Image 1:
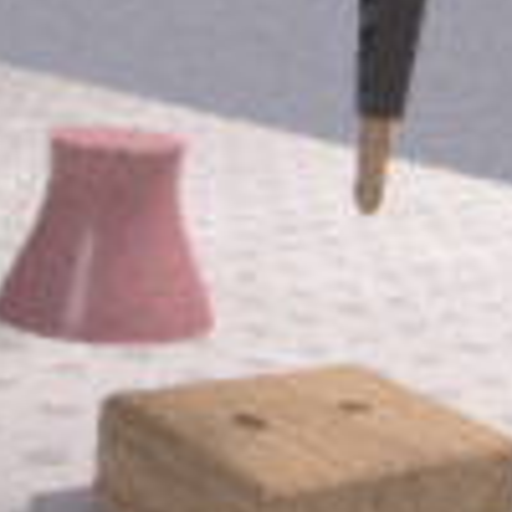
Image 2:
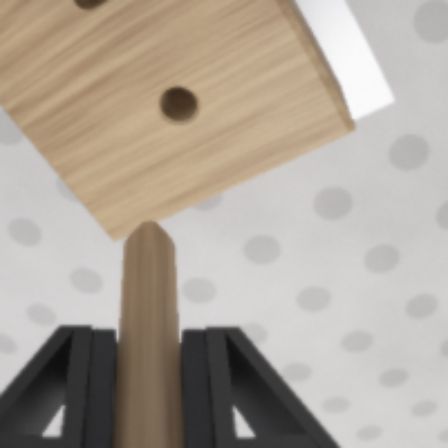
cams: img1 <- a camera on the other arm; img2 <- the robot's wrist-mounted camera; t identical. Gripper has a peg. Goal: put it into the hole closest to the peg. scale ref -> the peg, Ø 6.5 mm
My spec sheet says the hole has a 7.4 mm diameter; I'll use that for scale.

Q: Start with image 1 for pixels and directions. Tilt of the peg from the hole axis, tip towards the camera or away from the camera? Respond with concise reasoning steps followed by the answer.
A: If it were straight, the peg would be seen about 79° from end-on
It's seen about 87° from end-on
Its back end leans 87 - 79 = 8° away from the camera, so its tip points towards the camera
=> Towards
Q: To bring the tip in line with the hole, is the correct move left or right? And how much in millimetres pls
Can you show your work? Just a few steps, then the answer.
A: Tip at [366, 215], hole at [353, 406]
Gap along the axis ≈ 42.1 mm
Pushed straight in, it lands at [345, 404]
Its miss has a component of 8.8 px left
Scale that way ≈ 4.62 px/mm
Offset = 8.8 / 4.62 = 1.9 mm
=> Right, 1.9 mm
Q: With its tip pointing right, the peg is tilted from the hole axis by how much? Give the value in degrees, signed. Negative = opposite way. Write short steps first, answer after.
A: Tip at [366, 215]
10 mm back along its center line: [371, 168]
If it were straight, that would be at [372, 168]
The difference has a component of 0.8 px left
At about 4.76 px/mm, that's 0.8 / 4.76 = 0.2 mm
Its back end leans asin(0.2 / 10) = 1° that way, so its tip points right
=> 1
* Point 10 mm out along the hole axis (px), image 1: [358, 362]
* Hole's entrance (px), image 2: [177, 105]
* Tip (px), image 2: [149, 230]
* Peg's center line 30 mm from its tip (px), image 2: [148, 426]
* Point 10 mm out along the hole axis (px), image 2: [171, 129]
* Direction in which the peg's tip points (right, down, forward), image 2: [-0.01, -0.63, 0.78]
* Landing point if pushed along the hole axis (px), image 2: [183, 97]
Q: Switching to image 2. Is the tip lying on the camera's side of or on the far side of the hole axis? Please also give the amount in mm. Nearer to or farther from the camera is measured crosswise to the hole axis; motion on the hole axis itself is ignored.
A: Camera's side, 2.0 mm
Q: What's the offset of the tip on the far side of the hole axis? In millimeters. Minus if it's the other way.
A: -2.0
